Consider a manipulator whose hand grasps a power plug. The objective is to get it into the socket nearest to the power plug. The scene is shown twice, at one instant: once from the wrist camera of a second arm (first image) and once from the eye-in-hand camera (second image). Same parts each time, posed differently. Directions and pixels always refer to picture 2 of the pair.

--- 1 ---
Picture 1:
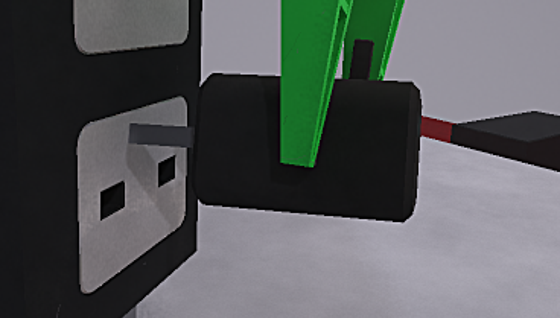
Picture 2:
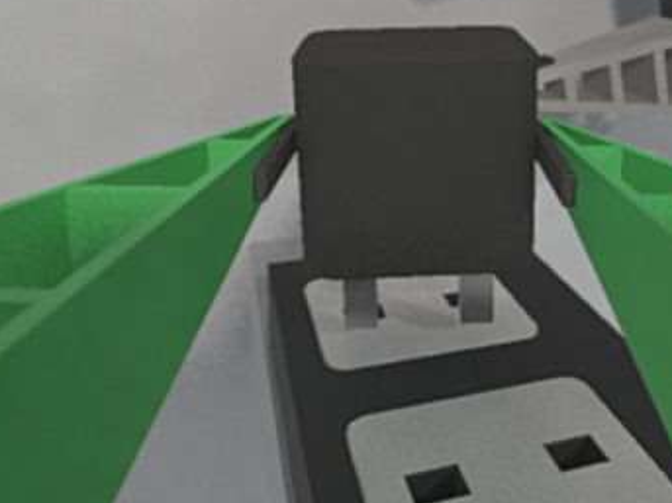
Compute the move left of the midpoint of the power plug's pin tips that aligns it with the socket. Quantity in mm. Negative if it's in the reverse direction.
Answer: 1
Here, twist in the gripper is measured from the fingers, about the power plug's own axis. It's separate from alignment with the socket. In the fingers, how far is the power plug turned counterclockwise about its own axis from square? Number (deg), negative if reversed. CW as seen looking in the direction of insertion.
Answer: 3
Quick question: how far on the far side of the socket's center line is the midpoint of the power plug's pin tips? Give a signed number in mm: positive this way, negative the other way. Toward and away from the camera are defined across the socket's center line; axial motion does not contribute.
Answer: -11

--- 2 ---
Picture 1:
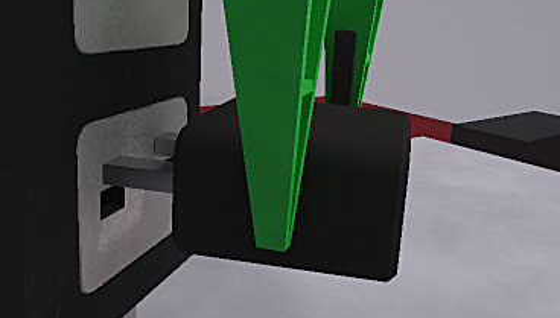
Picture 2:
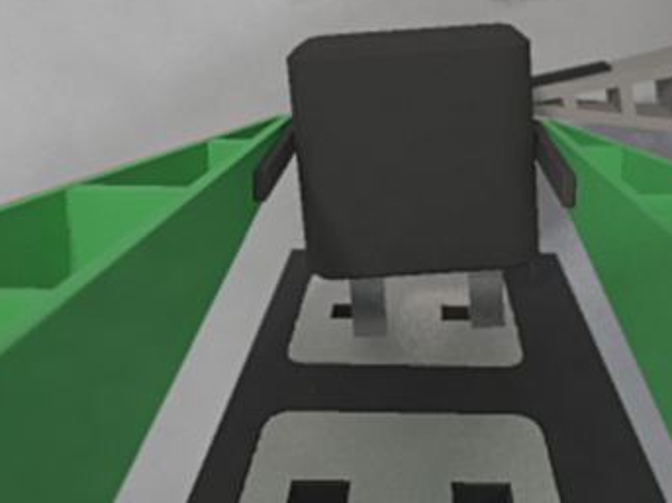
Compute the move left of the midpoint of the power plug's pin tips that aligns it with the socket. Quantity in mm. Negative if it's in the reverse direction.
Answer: 5
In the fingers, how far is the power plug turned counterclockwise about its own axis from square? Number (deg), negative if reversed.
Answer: 0
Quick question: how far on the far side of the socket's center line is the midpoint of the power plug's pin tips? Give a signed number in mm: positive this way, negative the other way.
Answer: -8

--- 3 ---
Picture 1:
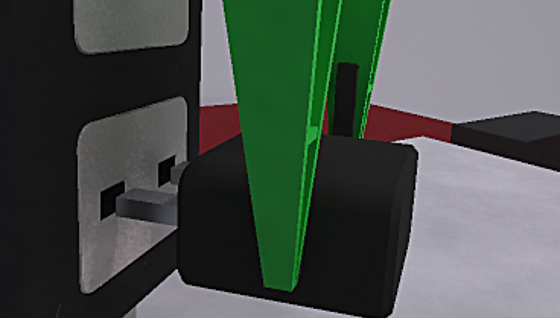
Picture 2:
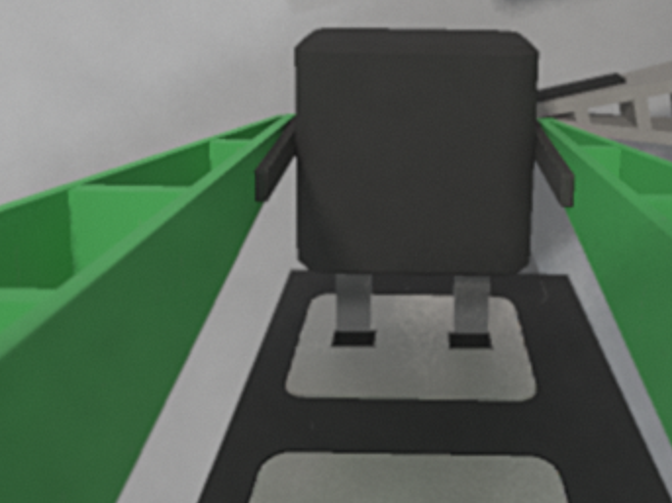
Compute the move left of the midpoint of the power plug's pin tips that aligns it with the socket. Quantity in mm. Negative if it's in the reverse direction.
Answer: 0
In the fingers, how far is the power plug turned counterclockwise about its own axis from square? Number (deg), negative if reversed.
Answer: 0
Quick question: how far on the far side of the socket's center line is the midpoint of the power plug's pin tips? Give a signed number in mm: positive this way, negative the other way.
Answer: 0
